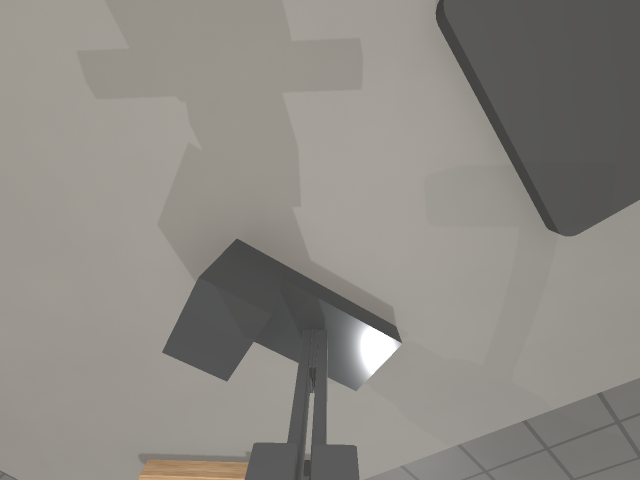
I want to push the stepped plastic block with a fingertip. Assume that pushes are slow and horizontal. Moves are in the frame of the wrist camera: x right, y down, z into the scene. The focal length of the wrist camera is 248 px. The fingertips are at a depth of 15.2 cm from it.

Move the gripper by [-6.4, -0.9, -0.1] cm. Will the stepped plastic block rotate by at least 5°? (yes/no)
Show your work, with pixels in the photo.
The push goes from [315, 341] to [210, 326].
In the photo, it goes mostly left.
The center of mass is at [276, 317]. Projected to the push's height, it's at [275, 321].
The push's line passes below the center of mass.
Pushing left, below the center of mass, turns it clockwise.
Answer: yes

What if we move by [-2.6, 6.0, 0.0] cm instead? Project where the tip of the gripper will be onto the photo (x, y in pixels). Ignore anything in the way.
[273, 438]
